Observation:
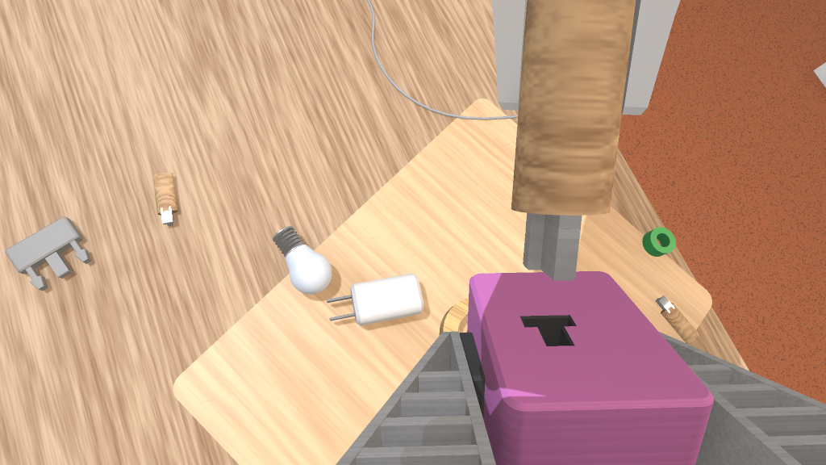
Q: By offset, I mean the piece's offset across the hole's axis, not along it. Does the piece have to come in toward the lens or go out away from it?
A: out
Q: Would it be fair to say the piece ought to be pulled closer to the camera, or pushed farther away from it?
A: pushed
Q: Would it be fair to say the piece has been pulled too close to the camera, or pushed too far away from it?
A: pulled
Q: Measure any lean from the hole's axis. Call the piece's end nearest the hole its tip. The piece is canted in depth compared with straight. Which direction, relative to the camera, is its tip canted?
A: Toward the camera
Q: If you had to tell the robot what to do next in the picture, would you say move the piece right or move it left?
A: I'd say move it right.
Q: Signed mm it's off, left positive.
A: 0.7 mm
